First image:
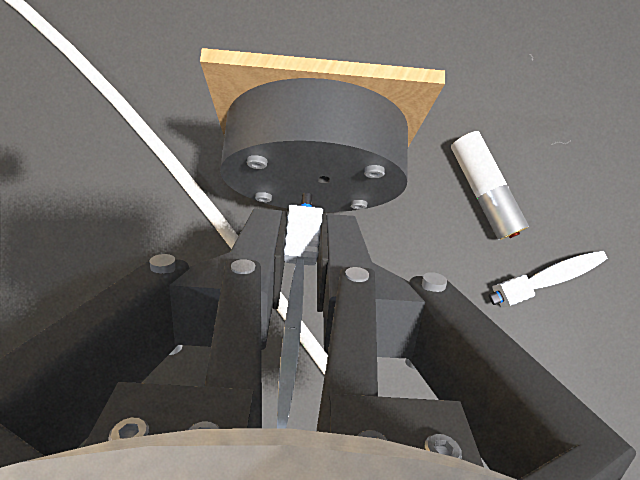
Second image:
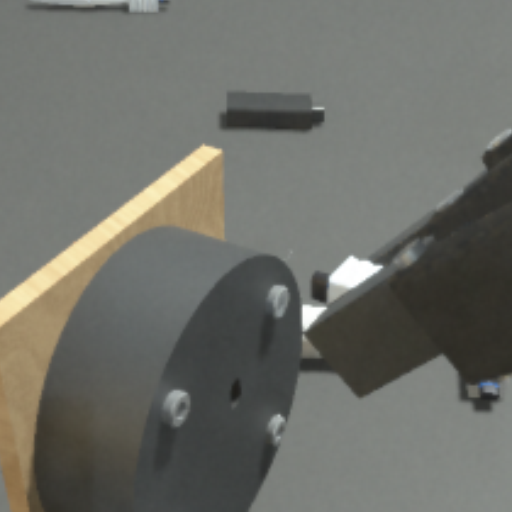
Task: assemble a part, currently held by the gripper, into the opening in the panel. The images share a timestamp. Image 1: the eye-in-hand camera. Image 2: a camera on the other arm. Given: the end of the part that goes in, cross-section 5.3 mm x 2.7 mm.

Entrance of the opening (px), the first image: [323, 179]
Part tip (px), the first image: [307, 196]
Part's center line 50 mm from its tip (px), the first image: [285, 393]
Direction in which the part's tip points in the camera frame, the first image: [0.10, -0.96, 0.26]
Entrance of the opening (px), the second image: [235, 393]
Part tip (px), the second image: [314, 284]
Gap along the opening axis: 19 mm
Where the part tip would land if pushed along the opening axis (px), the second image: [215, 254]
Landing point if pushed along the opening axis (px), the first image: [311, 131]

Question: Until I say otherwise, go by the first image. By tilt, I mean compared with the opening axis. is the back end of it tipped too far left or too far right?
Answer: left

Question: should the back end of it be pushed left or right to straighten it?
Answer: right

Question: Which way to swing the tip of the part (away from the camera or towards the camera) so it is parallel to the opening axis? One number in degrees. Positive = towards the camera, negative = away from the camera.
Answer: +1.1

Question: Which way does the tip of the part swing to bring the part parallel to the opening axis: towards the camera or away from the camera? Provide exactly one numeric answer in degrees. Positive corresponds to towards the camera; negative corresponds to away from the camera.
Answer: +1.1

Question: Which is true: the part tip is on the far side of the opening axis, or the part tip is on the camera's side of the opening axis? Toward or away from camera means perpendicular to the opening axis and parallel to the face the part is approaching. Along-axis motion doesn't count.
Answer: Camera's side

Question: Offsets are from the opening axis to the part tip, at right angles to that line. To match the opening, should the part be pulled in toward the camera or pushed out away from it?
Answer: Pushed out

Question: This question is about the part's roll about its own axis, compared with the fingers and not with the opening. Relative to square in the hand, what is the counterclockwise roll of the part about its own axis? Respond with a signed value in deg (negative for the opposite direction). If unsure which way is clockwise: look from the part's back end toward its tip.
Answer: 0.0

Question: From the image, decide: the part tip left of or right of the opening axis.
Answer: Left

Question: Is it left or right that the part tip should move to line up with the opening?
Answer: Right

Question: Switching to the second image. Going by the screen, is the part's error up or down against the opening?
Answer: The error is up on the screen.

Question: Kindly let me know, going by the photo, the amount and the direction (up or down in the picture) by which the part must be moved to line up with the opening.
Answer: Down, 23 mm
